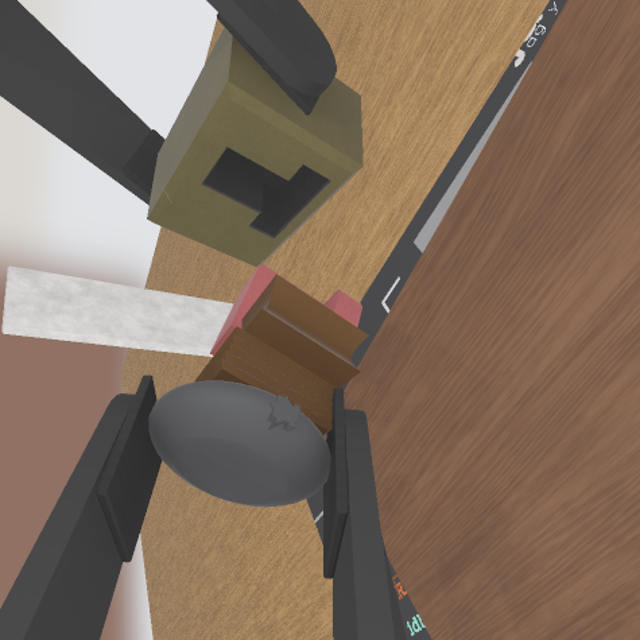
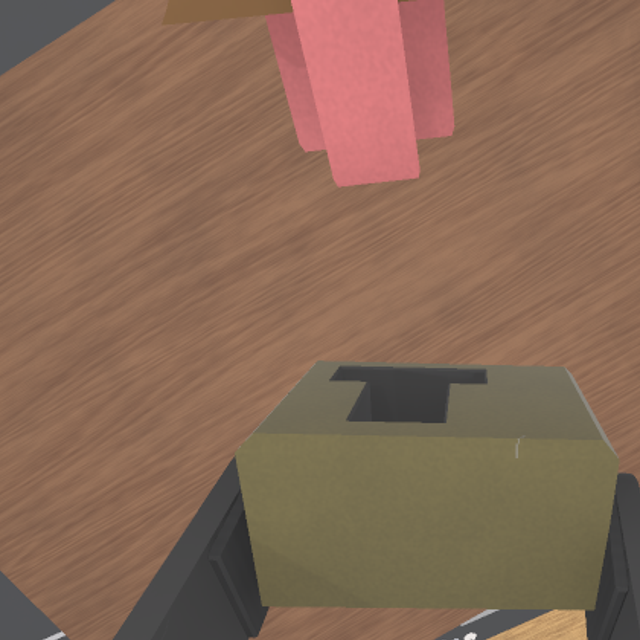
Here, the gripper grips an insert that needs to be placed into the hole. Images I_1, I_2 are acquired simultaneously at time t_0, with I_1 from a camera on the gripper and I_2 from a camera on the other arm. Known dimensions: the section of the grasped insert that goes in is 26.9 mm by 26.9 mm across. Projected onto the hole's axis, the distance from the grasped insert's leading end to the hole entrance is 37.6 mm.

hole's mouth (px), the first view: (259, 190)
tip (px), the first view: (292, 305)
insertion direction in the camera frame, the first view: [0.04, -0.93, 0.36]
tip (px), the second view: (378, 155)
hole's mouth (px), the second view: (405, 391)
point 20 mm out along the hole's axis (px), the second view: (402, 274)
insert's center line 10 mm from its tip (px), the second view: (366, 84)
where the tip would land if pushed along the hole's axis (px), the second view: (388, 374)
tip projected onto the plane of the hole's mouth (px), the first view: (295, 195)
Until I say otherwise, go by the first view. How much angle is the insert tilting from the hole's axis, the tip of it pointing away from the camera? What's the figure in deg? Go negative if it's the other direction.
15.6
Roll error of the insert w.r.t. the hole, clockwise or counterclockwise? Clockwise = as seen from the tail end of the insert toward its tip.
counterclockwise
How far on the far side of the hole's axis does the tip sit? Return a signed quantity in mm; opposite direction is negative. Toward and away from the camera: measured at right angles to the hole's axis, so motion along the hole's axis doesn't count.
1
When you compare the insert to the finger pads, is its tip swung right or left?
right
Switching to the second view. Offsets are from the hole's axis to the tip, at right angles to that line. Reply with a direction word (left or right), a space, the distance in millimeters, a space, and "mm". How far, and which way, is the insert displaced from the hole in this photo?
left 3 mm
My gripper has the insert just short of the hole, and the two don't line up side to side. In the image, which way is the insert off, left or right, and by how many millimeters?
Left, 3 mm
